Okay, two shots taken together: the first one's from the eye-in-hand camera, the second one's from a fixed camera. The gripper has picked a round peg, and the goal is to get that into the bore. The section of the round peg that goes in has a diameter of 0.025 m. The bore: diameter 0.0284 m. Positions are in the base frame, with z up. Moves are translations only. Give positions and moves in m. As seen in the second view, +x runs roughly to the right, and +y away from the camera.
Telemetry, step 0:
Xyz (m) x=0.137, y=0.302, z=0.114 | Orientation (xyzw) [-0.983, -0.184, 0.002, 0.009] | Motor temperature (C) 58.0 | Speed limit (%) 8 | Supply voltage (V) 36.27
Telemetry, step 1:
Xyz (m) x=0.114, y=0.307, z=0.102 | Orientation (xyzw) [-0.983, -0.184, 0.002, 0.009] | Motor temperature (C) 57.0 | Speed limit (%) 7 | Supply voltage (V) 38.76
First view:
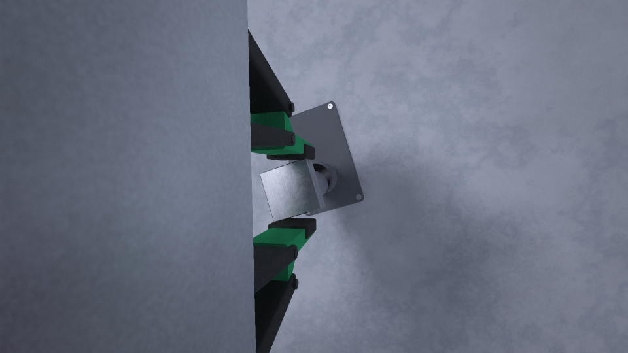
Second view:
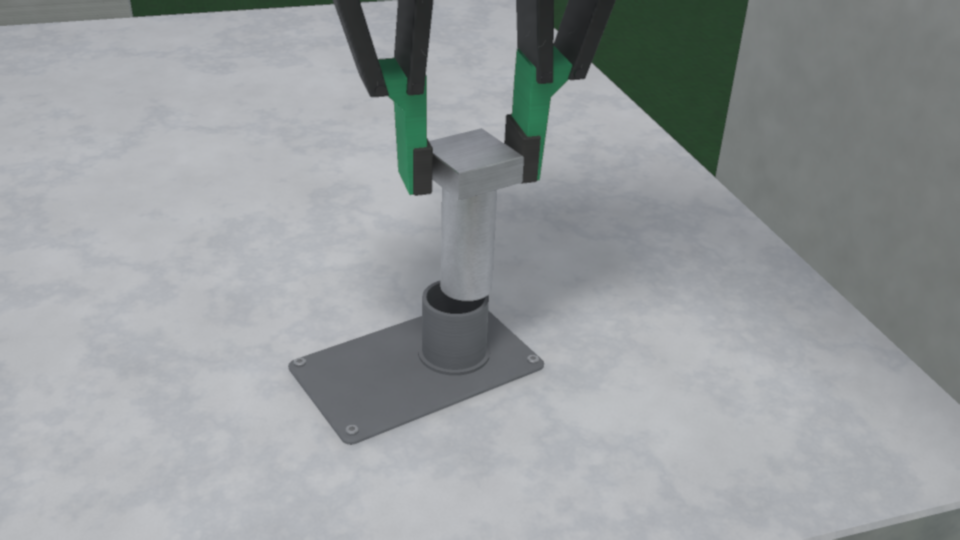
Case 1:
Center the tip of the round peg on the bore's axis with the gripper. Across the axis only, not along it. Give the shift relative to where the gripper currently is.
x=-0.005, y=-0.002, z=0.000
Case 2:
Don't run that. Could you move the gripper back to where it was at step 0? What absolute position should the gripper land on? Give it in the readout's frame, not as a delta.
x=0.137, y=0.302, z=0.114
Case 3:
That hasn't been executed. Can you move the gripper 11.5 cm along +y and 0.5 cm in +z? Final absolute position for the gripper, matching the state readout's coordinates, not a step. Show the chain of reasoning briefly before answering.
Now at x=0.114, y=0.307, z=0.102
Move by x=0.000, y=0.115, z=0.005
x: 0.114 + 0.000 = 0.114
y: 0.307 + 0.115 = 0.422
z: 0.102 + 0.005 = 0.107
Answer: x=0.114, y=0.422, z=0.107
